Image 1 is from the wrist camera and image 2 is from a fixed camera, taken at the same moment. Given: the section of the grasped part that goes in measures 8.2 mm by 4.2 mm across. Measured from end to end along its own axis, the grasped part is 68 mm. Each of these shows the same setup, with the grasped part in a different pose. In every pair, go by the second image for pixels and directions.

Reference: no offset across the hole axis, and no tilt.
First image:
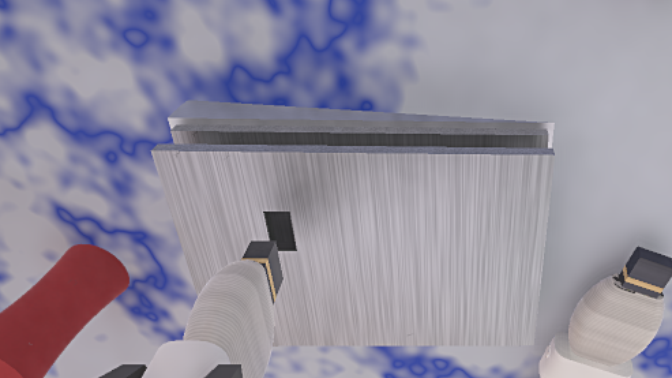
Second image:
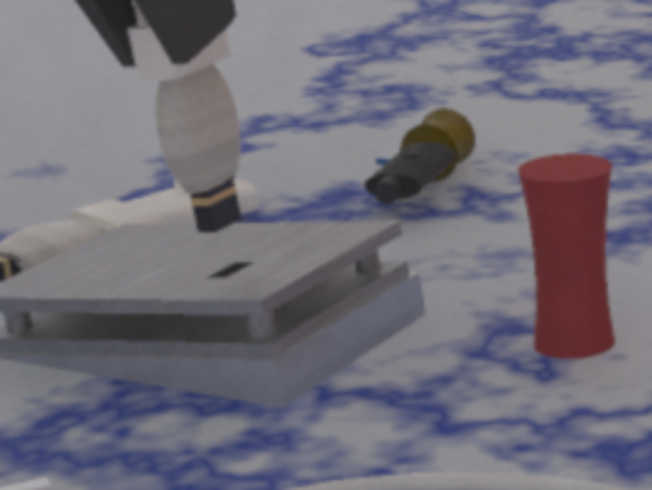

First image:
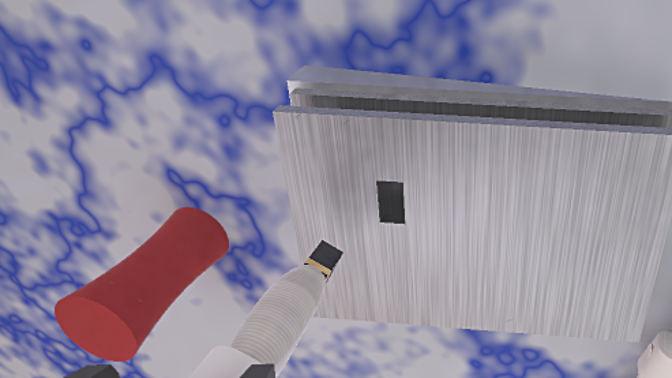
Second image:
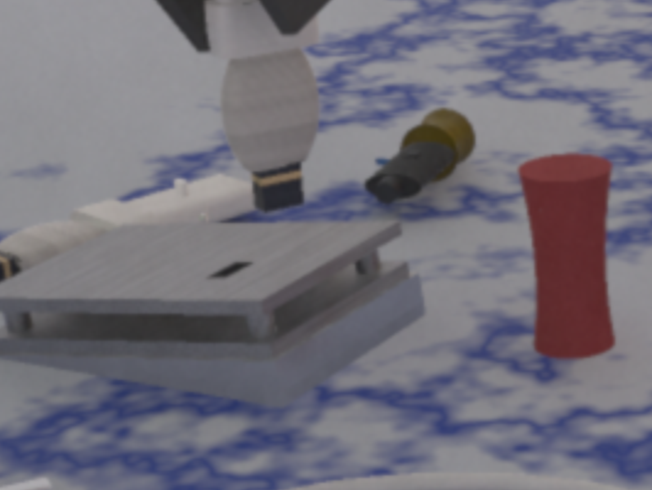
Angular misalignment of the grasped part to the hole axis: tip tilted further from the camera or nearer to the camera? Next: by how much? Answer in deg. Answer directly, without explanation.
4.4 degrees further
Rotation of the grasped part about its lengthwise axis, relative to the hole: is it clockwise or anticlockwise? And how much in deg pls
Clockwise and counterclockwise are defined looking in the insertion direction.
28.6 degrees clockwise
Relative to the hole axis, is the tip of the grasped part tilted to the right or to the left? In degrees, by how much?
6.1 degrees left
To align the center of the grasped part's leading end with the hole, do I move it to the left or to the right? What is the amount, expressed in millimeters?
11 mm left
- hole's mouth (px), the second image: (229, 270)
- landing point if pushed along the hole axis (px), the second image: (290, 259)
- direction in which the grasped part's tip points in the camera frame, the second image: [0.02, 0.94, 0.34]

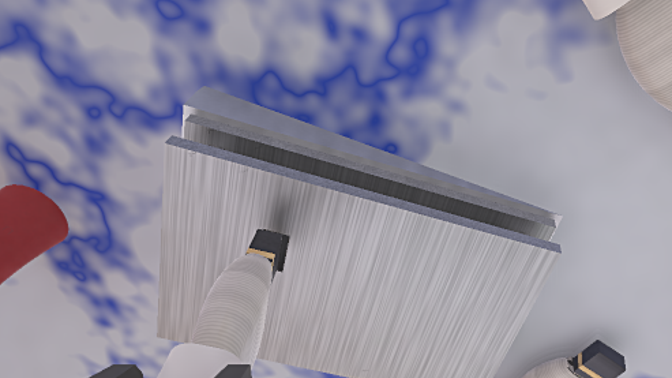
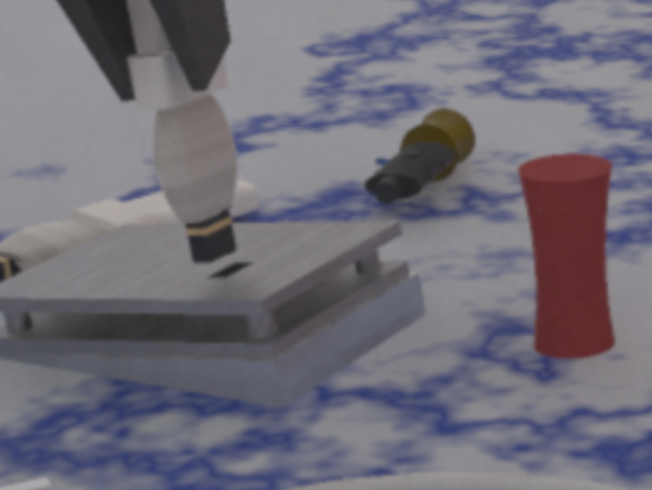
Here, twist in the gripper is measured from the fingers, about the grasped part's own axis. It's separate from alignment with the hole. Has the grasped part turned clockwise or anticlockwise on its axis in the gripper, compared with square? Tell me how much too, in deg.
16.9 degrees clockwise
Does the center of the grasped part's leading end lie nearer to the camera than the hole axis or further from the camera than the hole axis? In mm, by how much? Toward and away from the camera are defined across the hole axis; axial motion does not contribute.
3 mm nearer
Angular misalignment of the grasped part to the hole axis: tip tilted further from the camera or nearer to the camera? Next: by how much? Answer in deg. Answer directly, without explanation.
1.5 degrees nearer
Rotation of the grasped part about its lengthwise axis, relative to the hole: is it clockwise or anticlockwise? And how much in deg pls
1.0 degrees anticlockwise
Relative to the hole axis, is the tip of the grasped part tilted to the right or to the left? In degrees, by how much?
1.2 degrees left
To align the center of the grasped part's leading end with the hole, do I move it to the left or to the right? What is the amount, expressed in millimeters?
2 mm right
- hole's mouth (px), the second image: (229, 270)
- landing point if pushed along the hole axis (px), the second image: (219, 276)
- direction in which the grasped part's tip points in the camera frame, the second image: [0.13, 0.96, 0.26]

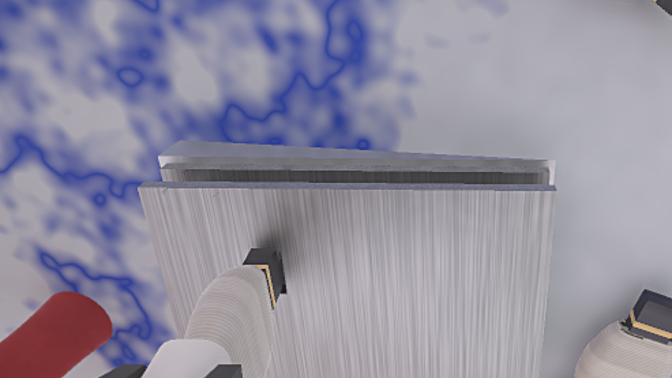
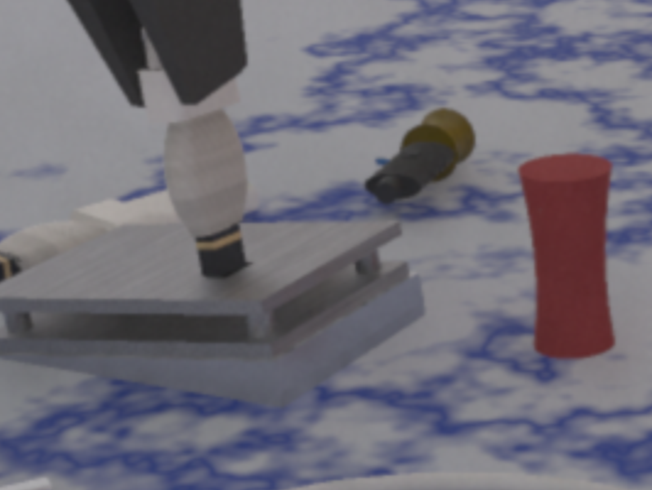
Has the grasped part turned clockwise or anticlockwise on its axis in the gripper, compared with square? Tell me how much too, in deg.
0.0 degrees
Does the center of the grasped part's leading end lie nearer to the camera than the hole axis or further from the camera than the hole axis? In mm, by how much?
1 mm nearer
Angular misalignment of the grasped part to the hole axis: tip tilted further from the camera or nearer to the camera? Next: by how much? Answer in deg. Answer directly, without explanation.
2.8 degrees nearer
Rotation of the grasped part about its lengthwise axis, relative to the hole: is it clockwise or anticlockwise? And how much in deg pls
0.0 degrees
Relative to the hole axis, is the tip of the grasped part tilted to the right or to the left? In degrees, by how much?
1.7 degrees left
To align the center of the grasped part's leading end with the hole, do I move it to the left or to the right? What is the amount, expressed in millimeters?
1 mm right
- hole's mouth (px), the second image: (229, 270)
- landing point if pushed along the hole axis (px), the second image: (225, 273)
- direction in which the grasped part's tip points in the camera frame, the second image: [0.13, 0.96, 0.24]

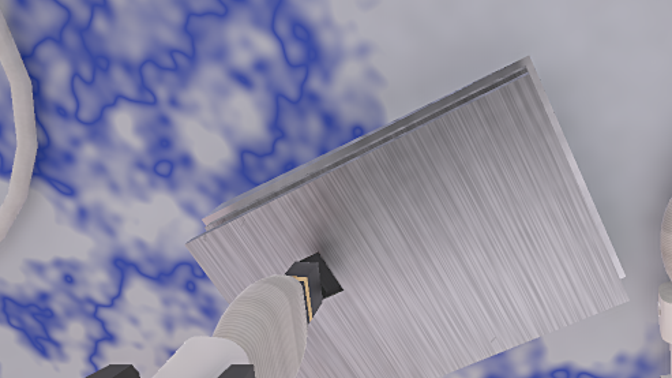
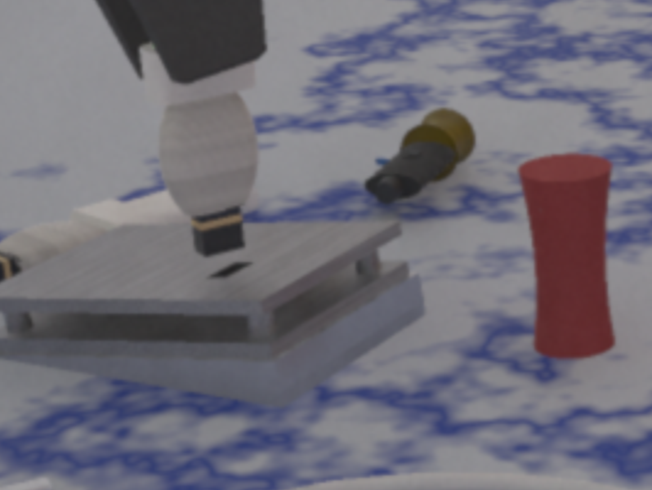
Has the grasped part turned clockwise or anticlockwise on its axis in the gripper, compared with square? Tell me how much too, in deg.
0.2 degrees anticlockwise
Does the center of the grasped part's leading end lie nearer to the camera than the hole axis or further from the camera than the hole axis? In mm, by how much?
1 mm nearer
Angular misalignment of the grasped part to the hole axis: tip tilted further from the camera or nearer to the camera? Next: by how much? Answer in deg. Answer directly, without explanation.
3.7 degrees further
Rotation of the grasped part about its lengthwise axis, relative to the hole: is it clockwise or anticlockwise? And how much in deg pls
27.5 degrees clockwise
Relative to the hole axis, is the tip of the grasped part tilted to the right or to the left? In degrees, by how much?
5.3 degrees left
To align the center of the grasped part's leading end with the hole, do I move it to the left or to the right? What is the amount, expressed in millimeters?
1 mm right
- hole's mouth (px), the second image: (229, 270)
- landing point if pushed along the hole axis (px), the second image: (225, 272)
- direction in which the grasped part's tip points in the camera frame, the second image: [0.04, 0.94, 0.33]
